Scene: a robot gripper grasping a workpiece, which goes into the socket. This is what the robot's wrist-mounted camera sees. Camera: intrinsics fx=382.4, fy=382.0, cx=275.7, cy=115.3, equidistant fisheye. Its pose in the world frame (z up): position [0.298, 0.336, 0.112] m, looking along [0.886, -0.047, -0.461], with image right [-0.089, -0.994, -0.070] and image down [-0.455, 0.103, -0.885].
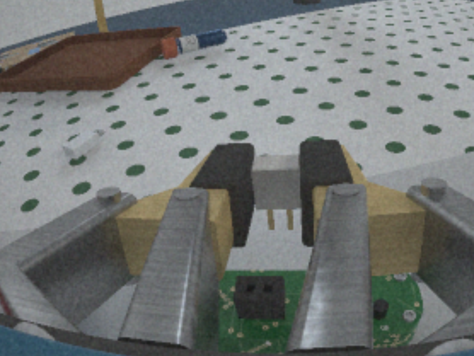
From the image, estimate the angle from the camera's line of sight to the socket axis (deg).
37.2 degrees

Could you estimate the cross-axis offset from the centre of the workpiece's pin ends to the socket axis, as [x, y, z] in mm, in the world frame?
[-6.8, 8.0, 0.0]

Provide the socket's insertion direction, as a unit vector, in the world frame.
[0.00, 0.00, -1.00]

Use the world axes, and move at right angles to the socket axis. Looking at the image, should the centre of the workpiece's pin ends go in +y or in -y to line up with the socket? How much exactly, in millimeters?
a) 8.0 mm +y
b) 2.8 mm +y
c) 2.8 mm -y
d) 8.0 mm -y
a

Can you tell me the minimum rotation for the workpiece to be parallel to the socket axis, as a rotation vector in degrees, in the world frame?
[0, 0, 0]

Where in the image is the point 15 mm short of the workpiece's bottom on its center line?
[277, 184]

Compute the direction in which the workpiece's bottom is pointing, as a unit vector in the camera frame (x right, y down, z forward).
[0.07, 0.88, 0.47]

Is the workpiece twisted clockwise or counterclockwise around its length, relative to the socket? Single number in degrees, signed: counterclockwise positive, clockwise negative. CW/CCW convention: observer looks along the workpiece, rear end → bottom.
1.0

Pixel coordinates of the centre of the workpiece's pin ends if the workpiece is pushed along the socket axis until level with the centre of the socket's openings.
[284, 267]

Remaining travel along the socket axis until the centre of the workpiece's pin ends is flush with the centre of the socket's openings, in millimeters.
16.6 mm

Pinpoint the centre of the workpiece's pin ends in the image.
[281, 228]

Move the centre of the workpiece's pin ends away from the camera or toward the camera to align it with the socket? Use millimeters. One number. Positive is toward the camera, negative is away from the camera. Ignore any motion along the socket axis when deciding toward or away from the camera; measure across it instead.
6.7

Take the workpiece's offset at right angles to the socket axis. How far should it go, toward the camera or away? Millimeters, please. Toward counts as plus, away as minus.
+6.7 mm

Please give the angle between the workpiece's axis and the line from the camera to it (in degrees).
45.3 degrees

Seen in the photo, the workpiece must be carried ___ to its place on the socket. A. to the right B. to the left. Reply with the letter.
B

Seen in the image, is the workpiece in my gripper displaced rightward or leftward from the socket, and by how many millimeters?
Rightward, 8.1 mm

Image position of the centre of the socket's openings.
[259, 288]
